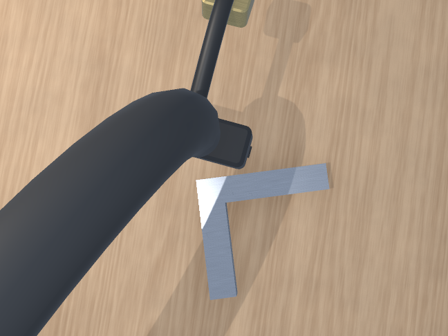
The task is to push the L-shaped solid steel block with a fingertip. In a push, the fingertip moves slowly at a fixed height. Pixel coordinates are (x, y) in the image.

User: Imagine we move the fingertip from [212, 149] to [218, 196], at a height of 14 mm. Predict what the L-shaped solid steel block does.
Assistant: It slides, and turns counterclockwise by about 15° (seen from above).
